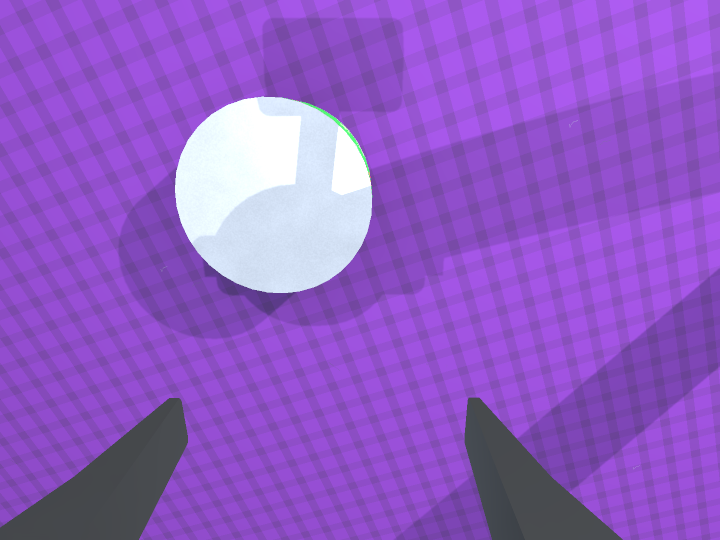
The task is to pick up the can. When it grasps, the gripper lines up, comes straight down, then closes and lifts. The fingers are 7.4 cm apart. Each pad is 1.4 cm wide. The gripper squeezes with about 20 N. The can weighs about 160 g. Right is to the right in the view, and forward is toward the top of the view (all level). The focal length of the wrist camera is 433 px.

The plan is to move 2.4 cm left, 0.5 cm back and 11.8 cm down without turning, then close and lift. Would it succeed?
No

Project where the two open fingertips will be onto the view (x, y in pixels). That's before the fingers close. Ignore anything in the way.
[229, 278] and [369, 277]

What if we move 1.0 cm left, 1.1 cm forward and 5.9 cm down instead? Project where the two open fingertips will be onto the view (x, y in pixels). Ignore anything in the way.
[216, 292] and [409, 291]

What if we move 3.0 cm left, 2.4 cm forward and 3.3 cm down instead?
[121, 287] and [355, 286]

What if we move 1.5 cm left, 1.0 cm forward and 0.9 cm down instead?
[137, 367] and [406, 366]

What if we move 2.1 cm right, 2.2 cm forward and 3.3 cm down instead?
[282, 294] and [515, 292]
